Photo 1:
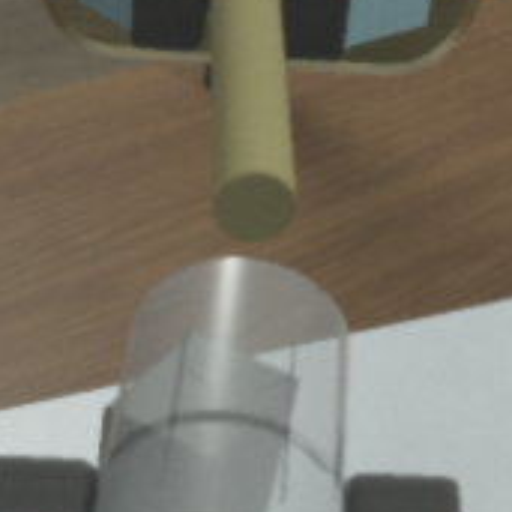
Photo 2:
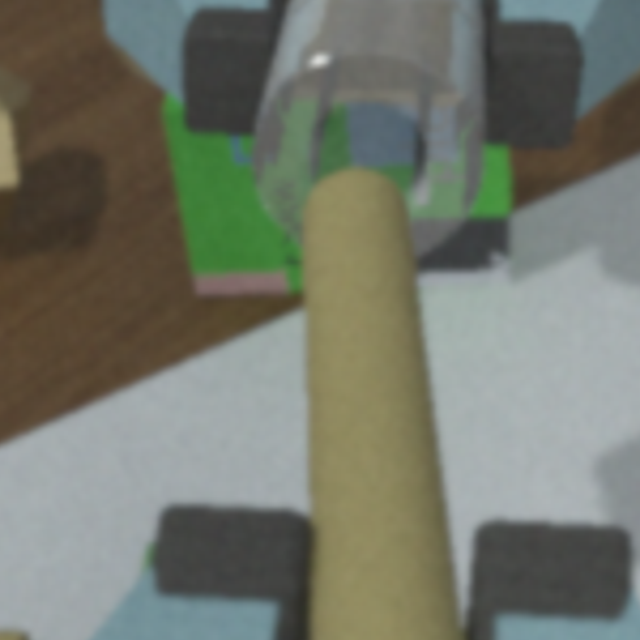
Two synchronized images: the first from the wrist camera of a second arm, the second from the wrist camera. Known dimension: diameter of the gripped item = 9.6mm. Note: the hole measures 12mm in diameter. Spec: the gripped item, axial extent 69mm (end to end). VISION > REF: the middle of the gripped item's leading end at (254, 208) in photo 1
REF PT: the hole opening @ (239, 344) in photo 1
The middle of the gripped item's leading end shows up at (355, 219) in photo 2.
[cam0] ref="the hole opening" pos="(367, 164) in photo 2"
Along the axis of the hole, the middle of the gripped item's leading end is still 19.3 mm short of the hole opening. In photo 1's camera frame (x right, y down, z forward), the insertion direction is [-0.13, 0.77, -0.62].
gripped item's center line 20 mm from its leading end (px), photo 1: (250, 112)
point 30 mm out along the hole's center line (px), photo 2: (347, 311)
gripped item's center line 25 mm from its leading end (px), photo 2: (366, 364)
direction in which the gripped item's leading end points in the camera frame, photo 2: [0.01, -0.63, 0.78]
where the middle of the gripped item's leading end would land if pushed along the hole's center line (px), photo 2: (367, 131)
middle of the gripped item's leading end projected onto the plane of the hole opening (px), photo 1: (241, 319)

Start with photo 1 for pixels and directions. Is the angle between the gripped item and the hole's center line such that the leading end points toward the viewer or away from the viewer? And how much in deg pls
0°

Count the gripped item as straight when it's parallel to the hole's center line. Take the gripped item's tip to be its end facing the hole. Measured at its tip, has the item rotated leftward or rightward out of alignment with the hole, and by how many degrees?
Rightward, 5°

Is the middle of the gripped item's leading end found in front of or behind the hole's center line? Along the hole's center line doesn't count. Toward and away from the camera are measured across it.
in front

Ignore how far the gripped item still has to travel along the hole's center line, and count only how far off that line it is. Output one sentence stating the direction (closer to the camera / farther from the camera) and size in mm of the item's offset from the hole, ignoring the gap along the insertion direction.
The item is 3.5 mm closer to the camera.
